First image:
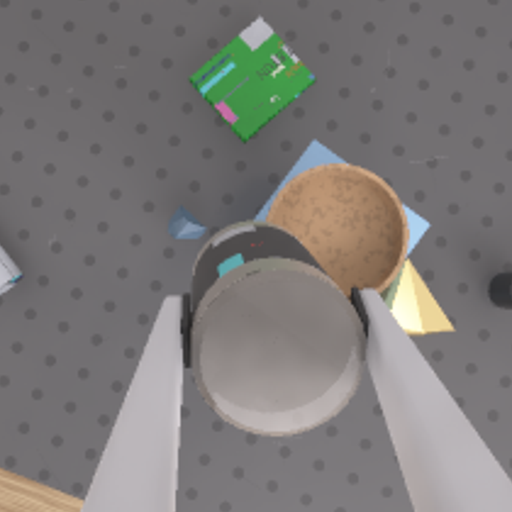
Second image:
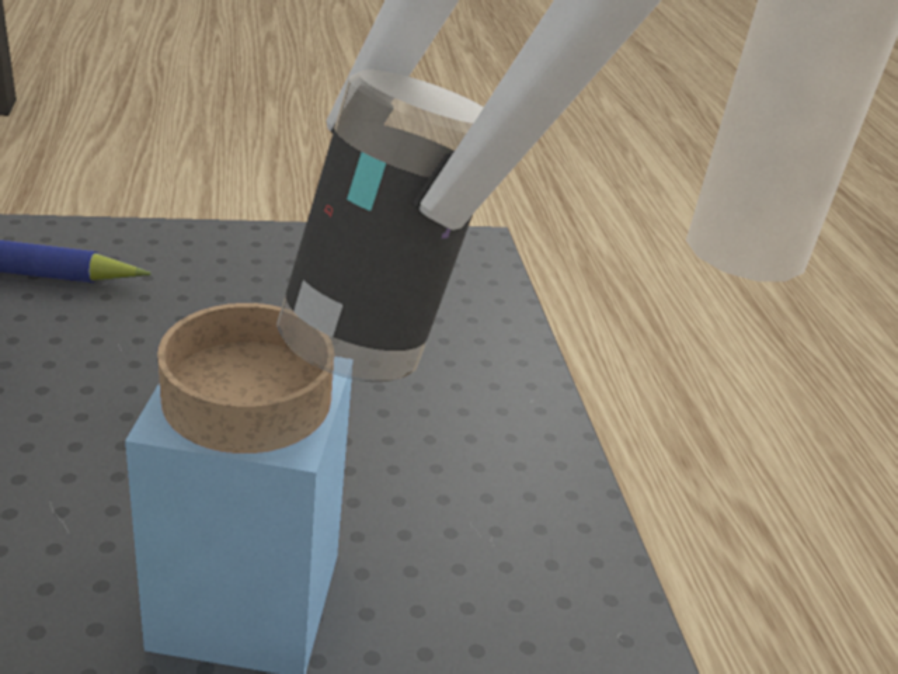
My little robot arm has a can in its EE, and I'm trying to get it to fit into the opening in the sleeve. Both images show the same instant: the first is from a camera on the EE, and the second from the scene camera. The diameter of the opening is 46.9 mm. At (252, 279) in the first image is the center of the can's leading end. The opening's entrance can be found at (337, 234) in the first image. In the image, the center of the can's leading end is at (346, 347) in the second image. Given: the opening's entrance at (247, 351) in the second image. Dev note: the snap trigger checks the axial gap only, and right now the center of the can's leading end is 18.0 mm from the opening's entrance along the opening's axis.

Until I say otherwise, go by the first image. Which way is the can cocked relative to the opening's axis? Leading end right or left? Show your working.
Leading end at (252, 279)
50 mm back along its center line: (269, 328)
If it were straight, that would be at (260, 274)
The difference has a component of 9.6 px right
At about 4.01 px/mm, that's 9.6 / 4.01 = 2.4 mm
Its back end leans asin(2.4 / 50) = 3° that way, so its leading end points left
So: Left
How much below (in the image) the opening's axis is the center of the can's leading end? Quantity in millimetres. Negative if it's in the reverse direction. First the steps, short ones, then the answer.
Leading end at (252, 279), opening at (337, 234)
Gap along the axis ≈ 18.0 mm
Pushed straight in, it lands at (250, 281)
Its miss has a component of 46.2 px toward the bottom of the picture
Scale that way ≈ 2.84 px/mm
Offset = 46.2 / 2.84 = 16.3 mm
So: +16.3
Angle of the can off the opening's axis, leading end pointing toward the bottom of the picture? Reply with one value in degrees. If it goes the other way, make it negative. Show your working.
Leading end at (252, 279)
50 mm back along its center line: (269, 328)
If it were straight, that would be at (260, 274)
The difference has a component of 54.5 px toward the bottom of the picture
At about 4.02 px/mm, that's 54.5 / 4.02 = 13.6 mm
Its back end leans asin(13.6 / 50) = 16° that way, so its leading end points toward the top of the picture
So: -16
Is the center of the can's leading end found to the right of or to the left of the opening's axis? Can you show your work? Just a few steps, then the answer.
Leading end at (252, 279), opening at (337, 234)
Gap along the axis ≈ 18.0 mm
Pushed straight in, it lands at (250, 281)
Its miss has a component of 86.7 px left
Scale that way ≈ 2.85 px/mm
Offset = 86.7 / 2.85 = 30.4 mm
So: Left
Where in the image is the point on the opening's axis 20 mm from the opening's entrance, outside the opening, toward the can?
(347, 228)
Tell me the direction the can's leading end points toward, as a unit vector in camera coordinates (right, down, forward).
[-0.04, -0.23, 0.97]
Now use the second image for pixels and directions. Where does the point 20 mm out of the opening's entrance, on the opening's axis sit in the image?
(247, 294)
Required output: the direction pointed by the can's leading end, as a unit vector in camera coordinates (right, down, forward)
[-0.32, 0.86, 0.39]
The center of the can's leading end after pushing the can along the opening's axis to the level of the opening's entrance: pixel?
(342, 399)
